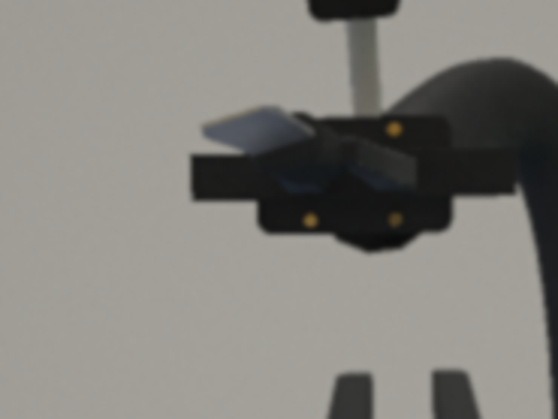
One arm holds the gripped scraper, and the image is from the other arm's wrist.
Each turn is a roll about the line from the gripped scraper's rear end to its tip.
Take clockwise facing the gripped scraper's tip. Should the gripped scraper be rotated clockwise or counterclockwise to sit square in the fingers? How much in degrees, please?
15° clockwise

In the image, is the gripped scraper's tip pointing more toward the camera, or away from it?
Toward
